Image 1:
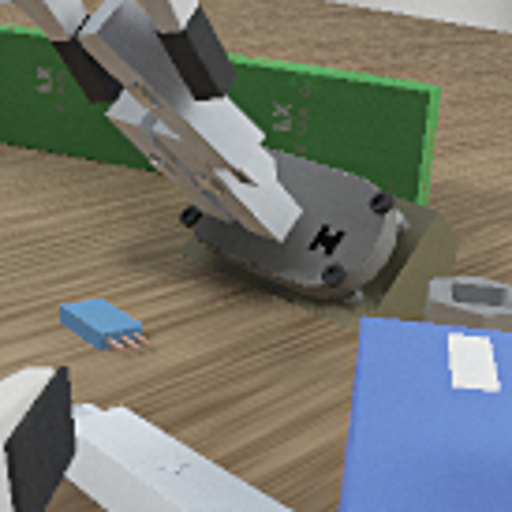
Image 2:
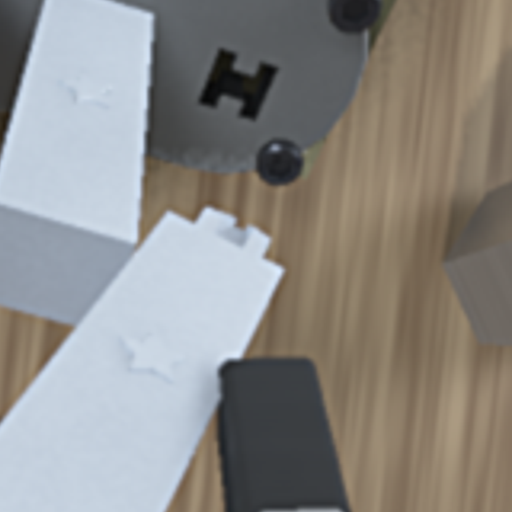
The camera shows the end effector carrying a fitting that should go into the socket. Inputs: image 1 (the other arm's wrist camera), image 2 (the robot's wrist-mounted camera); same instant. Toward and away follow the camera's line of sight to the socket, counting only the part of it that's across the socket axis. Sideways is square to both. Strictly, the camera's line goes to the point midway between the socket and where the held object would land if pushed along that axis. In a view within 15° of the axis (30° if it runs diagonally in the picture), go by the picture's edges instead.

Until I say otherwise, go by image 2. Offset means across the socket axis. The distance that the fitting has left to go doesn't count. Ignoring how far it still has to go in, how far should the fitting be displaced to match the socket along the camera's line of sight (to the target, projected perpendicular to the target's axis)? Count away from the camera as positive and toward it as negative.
-1.8 mm
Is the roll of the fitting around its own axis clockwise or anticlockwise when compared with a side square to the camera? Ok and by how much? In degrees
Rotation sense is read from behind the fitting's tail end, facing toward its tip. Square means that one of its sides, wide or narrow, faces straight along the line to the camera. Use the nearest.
6.4 degrees anticlockwise
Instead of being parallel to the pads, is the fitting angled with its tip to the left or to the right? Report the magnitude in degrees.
20.5 degrees right
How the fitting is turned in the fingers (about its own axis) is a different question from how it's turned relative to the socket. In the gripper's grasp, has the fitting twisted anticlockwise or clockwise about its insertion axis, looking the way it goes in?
Clockwise
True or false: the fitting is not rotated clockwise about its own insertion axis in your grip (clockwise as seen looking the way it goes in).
False
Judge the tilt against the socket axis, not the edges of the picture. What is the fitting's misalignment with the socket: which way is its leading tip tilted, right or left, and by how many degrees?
Right, 16.0 degrees
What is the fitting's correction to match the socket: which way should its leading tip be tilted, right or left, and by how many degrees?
Left, 16.0 degrees
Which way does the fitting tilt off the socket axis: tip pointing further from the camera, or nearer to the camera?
further
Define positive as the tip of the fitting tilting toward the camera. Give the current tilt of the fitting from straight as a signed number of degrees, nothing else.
-9.5
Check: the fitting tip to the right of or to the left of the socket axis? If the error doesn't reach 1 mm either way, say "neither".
neither
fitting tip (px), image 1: (269, 183)
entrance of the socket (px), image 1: (326, 240)
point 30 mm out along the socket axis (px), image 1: (269, 174)
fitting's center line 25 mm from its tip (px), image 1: (197, 112)
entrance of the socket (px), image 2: (237, 85)
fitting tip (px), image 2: (236, 234)
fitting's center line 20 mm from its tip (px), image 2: (179, 326)
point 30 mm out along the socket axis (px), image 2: (239, 227)
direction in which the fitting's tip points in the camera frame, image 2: [0.35, -0.58, 0.73]
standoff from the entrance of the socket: 28.8 mm
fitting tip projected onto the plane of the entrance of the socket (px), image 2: (235, 98)
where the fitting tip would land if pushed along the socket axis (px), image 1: (324, 246)
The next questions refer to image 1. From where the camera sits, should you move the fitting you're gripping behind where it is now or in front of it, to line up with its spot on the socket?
Behind
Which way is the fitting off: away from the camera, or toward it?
toward
